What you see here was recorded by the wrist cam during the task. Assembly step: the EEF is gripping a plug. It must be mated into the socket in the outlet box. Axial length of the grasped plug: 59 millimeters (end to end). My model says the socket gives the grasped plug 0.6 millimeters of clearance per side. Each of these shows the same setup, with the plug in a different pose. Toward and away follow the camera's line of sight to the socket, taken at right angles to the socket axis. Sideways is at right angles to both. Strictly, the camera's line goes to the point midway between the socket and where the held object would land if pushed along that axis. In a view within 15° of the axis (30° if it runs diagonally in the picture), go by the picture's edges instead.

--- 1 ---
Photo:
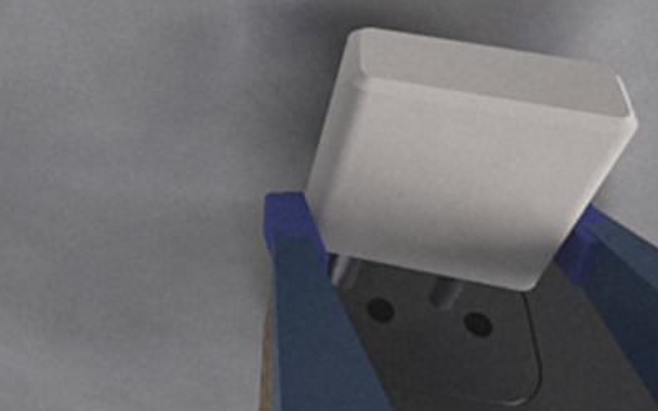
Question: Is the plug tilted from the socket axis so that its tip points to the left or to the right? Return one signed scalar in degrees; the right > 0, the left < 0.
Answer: -1
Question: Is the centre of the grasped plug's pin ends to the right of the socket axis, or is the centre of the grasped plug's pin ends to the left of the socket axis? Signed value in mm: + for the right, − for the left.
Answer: -8
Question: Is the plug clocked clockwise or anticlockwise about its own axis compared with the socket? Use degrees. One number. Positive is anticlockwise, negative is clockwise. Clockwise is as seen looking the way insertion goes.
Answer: -3
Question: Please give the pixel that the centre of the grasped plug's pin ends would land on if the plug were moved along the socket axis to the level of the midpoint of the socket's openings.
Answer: (383, 308)

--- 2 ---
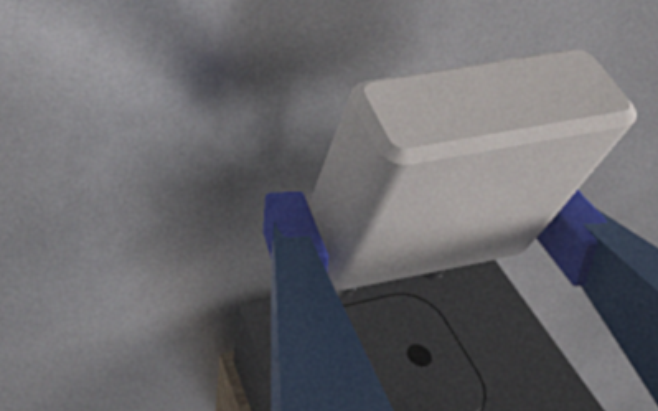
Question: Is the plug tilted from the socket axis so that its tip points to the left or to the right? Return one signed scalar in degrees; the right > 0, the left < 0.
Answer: -7
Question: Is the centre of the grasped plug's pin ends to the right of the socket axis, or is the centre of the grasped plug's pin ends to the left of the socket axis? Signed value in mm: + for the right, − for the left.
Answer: -4
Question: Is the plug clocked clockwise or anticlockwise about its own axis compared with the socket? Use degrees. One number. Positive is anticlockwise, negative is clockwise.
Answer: -1
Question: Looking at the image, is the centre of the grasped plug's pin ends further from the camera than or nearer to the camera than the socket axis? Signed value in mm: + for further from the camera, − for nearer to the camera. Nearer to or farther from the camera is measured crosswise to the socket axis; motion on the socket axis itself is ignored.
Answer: 0
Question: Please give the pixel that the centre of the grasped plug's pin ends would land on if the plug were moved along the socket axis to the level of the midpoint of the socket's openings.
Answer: (363, 357)

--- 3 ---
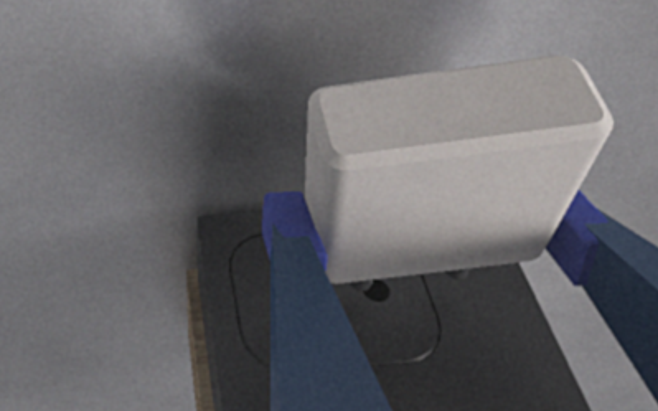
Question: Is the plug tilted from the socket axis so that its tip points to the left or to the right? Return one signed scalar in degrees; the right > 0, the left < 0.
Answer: +1
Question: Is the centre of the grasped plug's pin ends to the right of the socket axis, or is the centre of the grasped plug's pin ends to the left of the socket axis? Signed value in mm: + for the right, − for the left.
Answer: +14
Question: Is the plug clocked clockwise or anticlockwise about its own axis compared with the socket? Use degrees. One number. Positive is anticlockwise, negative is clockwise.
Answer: 0
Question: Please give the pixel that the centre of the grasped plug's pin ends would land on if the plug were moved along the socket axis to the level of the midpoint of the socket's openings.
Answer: (402, 291)

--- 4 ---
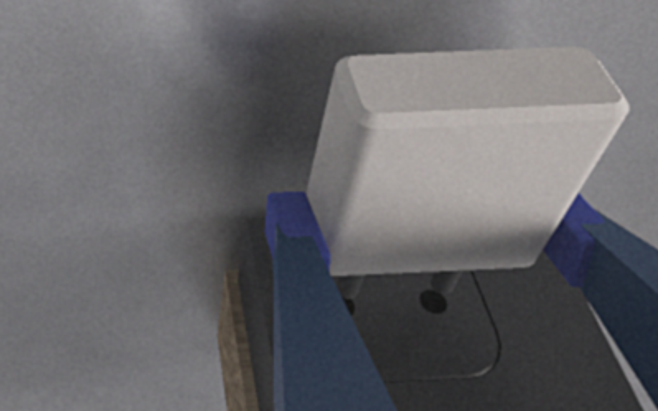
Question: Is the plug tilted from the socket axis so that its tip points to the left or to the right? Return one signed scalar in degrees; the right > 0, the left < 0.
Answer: 0
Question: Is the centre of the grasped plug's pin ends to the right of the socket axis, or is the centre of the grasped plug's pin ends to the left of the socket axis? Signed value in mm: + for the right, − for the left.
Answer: 0
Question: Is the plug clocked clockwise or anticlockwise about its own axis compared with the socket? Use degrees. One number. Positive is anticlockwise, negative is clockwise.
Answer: 0
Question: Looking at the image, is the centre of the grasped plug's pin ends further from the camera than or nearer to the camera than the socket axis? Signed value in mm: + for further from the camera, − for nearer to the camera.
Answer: 0
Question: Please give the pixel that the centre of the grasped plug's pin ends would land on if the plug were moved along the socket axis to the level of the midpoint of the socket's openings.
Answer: (387, 303)

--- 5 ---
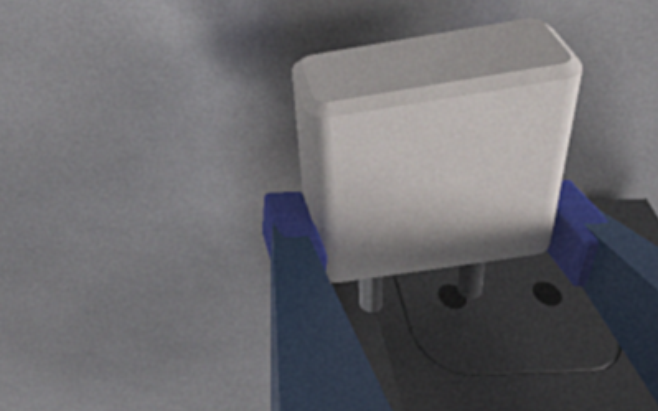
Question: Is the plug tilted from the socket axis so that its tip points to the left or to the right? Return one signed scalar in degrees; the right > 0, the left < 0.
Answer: +12
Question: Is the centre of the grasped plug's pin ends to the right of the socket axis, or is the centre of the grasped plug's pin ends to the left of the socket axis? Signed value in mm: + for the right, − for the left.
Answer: -12
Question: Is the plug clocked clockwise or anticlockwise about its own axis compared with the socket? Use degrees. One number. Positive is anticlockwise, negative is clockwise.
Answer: +1
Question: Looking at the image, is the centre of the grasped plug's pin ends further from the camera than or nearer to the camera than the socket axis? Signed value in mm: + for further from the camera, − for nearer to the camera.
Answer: -12
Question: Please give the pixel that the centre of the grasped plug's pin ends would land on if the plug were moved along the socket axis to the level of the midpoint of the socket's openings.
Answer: (416, 305)

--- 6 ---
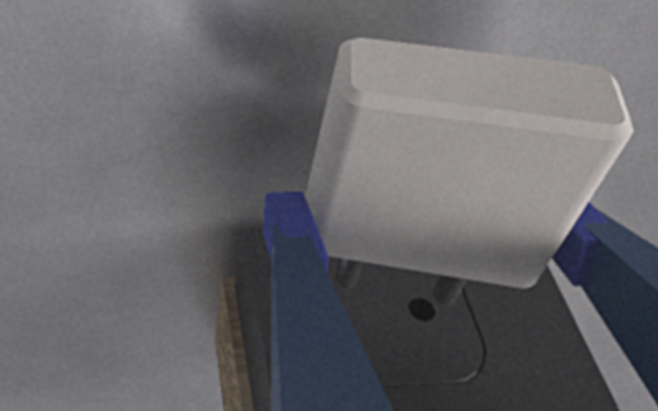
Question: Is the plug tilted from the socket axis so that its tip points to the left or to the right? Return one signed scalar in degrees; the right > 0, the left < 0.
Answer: 0
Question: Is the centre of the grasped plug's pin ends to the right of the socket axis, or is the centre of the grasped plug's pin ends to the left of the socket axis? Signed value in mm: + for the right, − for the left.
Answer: +1
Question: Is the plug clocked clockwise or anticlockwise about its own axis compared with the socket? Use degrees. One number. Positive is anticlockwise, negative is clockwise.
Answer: -14
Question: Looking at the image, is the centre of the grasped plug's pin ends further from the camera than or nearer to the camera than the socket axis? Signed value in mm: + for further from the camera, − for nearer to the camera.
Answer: -2
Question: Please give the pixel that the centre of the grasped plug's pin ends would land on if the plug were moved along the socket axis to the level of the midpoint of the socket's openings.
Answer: (380, 320)

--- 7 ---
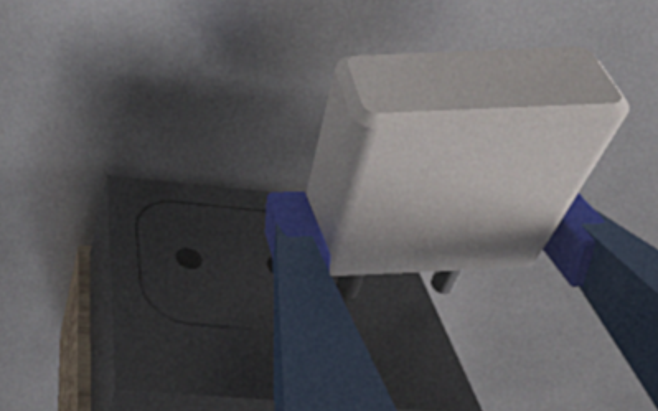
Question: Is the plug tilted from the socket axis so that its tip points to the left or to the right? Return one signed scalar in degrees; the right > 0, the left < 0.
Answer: +5
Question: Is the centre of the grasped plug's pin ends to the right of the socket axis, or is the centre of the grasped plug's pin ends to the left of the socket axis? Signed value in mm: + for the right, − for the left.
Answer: +30
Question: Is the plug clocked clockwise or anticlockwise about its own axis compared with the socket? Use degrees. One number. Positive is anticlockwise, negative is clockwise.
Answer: 0
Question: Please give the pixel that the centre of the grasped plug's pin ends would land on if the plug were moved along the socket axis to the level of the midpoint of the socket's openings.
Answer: (389, 296)

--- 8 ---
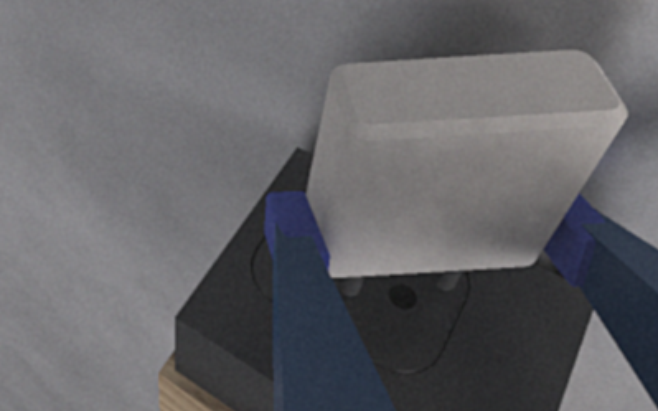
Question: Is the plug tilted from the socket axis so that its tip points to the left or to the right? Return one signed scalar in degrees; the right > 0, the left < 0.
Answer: 0
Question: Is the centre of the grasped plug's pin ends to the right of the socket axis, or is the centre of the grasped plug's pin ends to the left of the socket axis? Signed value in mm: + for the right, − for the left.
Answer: +7
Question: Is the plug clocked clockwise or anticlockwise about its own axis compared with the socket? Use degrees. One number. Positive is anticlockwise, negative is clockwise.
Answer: +39
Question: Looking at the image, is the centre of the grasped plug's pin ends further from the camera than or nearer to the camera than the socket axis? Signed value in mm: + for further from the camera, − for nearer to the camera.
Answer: -1
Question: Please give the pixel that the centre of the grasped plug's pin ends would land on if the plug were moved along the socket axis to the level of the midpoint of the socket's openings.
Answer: (393, 289)
